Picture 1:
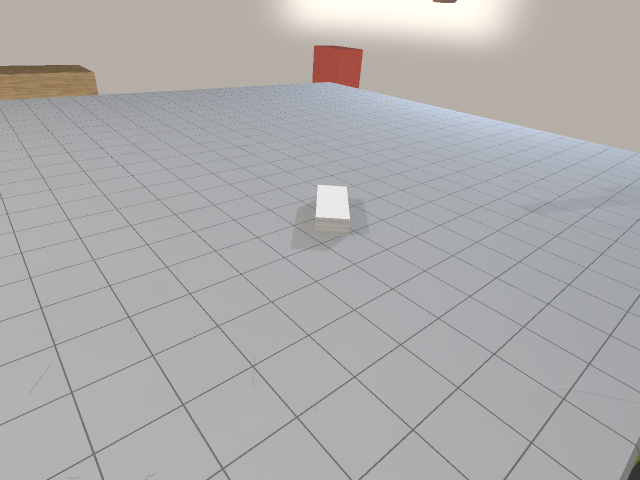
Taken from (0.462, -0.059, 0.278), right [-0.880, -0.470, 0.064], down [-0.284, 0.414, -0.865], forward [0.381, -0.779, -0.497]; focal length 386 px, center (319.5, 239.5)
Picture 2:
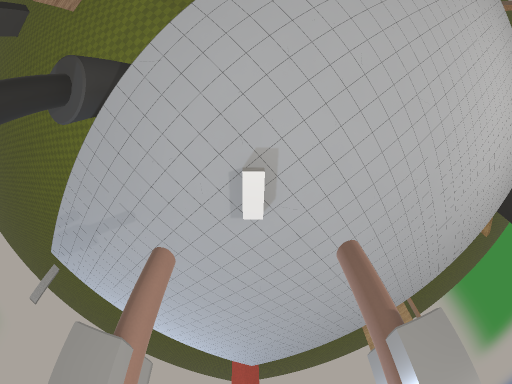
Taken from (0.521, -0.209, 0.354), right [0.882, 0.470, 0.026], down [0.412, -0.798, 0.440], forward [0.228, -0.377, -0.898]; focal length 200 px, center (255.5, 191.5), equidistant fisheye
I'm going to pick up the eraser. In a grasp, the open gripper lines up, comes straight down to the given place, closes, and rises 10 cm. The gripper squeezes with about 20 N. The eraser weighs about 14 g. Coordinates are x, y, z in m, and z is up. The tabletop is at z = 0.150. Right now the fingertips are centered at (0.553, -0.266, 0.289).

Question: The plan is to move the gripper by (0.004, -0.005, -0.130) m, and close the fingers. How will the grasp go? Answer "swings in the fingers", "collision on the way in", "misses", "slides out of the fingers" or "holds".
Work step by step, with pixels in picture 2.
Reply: Open fingertips: (217, 171) and (290, 169)
Their height above the table: 0.009 m
Way in: clear.
The fingers overlap it by 0.004 m from their tips.
Width at the pads: 0.022 m
Once gripped, the pads press on it head-on.
Weight: about 14 g
Center of mass: (253, 194), 0.027 m horizontally from the middle of where it's gripped
The pads can hold that.
Answer: holds

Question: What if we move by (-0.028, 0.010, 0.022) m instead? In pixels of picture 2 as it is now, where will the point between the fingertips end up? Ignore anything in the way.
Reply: (192, 254)

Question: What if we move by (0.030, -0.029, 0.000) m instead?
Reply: (277, 302)

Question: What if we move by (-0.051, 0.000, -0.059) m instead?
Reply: (187, 166)

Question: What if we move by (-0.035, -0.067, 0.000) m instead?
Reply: (157, 299)

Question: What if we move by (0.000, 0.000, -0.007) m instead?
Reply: (255, 247)

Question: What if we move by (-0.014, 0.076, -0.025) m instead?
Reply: (306, 84)

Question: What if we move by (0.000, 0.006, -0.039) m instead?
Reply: (259, 204)

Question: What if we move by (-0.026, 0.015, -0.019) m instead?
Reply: (221, 188)
